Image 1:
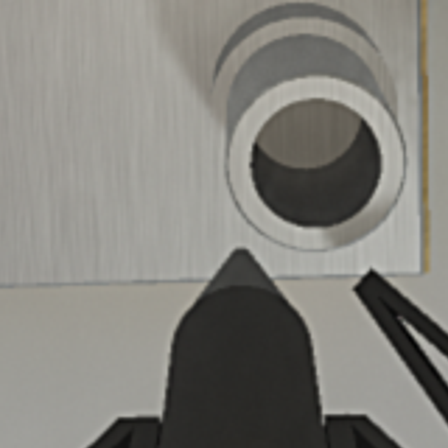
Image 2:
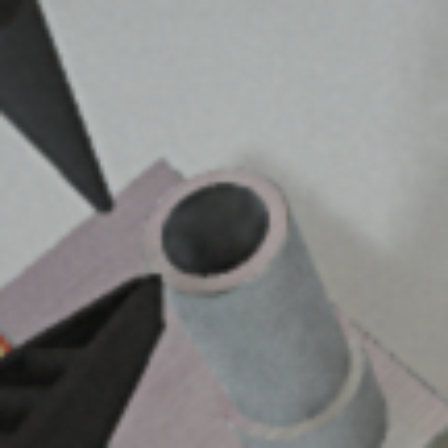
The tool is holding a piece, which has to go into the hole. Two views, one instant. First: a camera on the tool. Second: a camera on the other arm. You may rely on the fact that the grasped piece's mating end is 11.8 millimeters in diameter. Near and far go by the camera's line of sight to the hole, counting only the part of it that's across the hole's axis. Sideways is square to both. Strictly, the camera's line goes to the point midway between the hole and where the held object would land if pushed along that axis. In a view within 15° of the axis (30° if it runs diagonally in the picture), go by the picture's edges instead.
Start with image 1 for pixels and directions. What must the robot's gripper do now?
Move the piece 8.0 mm right and 8.7 mm up in the image. Then guide it straight in.
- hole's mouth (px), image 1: (316, 163)
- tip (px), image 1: (241, 258)
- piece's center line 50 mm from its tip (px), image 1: (242, 395)
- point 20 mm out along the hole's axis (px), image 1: (324, 199)
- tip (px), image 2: (105, 206)
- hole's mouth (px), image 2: (214, 228)
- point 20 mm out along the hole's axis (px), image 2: (164, 132)
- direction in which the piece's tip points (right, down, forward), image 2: [0.15, 0.59, 0.80]
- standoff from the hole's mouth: 7.0 mm
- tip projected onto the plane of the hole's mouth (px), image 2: (124, 237)
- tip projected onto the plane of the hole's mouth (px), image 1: (240, 243)
